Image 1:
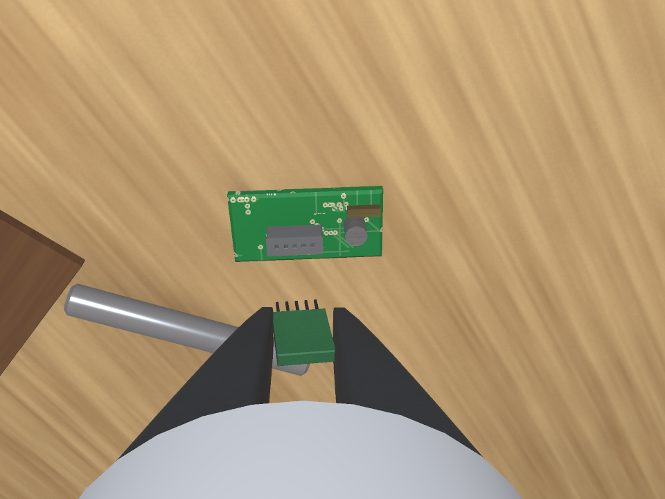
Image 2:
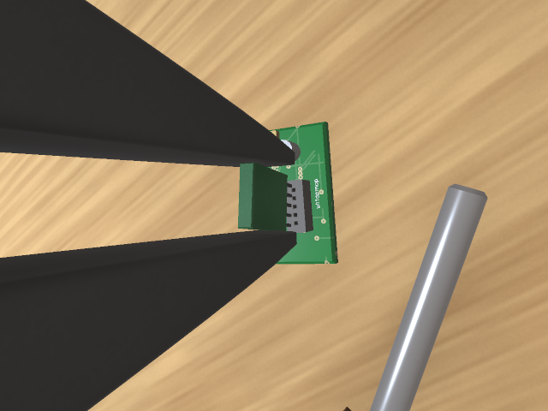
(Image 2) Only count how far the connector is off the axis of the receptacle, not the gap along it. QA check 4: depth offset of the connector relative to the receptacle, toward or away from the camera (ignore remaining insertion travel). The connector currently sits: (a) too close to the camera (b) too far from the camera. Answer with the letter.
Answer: a

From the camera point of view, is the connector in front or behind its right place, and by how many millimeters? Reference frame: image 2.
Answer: In front, 6.2 mm

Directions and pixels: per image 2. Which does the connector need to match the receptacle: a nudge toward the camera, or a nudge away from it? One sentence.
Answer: It needs a nudge away from the camera.

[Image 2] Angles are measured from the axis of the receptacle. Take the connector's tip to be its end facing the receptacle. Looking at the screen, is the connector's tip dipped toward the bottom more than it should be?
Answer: Yes

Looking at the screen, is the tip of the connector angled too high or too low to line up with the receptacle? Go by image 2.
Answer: Too low

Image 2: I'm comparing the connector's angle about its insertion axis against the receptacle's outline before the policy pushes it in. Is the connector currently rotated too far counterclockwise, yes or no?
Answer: No.
